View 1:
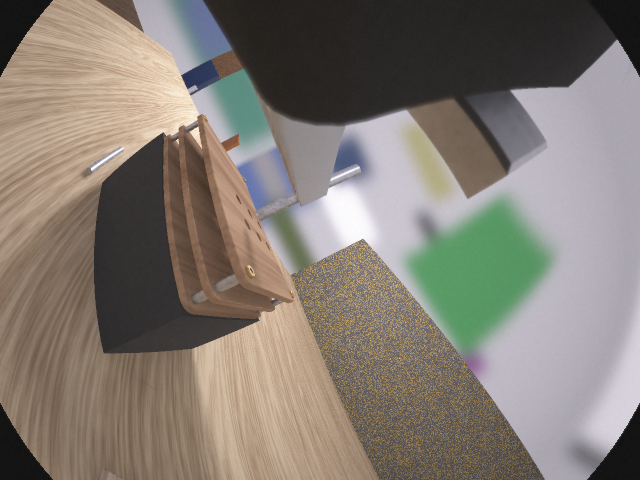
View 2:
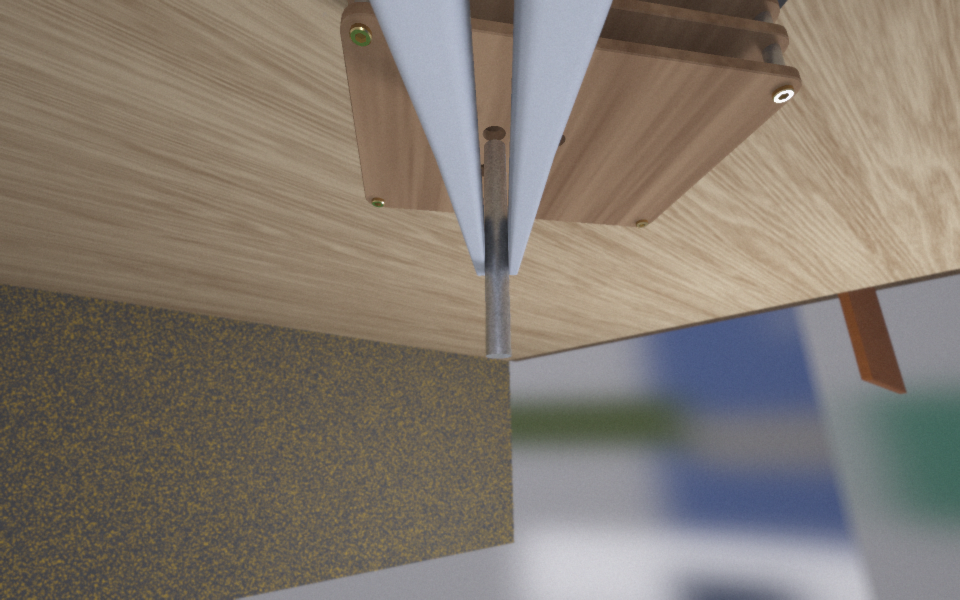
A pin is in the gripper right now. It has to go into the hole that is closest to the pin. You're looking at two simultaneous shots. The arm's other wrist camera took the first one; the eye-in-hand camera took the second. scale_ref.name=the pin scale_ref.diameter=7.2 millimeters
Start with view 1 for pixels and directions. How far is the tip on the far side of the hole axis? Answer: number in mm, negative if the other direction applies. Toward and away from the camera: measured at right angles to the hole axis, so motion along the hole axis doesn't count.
-4.4
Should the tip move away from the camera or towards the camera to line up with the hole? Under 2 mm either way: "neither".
away
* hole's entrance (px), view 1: (247, 224)
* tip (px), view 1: (257, 216)
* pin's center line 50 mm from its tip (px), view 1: (330, 180)
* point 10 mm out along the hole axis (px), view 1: (261, 217)
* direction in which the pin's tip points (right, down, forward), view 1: [-0.89, 0.44, -0.07]
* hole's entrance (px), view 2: (494, 133)
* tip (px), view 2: (494, 146)
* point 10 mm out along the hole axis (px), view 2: (494, 158)
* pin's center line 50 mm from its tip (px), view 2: (497, 289)
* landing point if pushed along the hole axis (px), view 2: (494, 124)
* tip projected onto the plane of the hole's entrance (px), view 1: (245, 222)
